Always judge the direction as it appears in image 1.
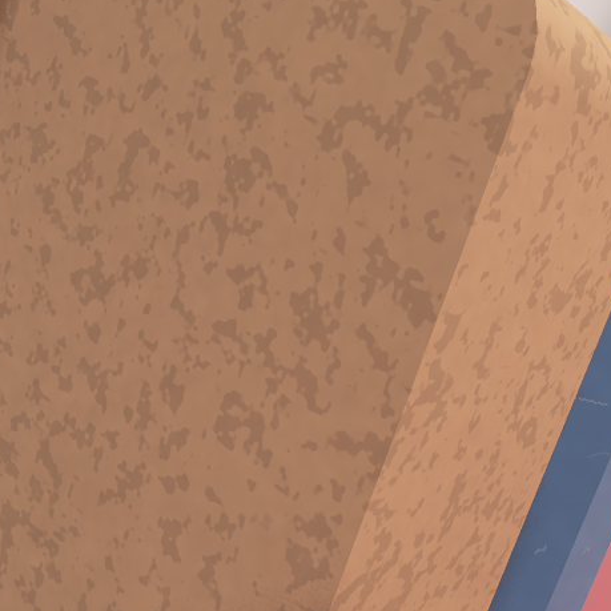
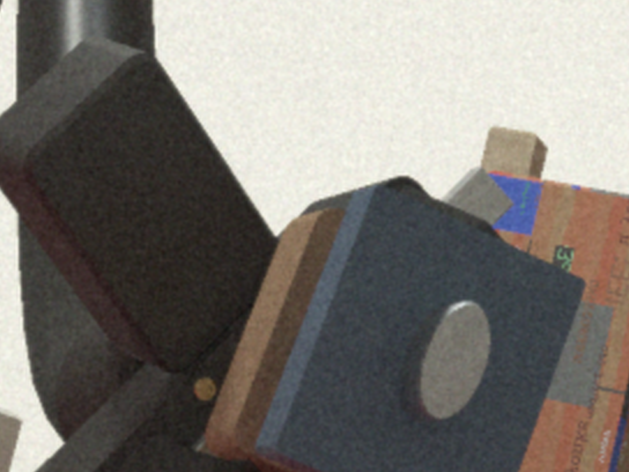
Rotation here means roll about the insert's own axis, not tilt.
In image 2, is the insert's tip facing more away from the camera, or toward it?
toward

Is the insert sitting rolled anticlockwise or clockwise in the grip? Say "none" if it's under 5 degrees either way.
clockwise
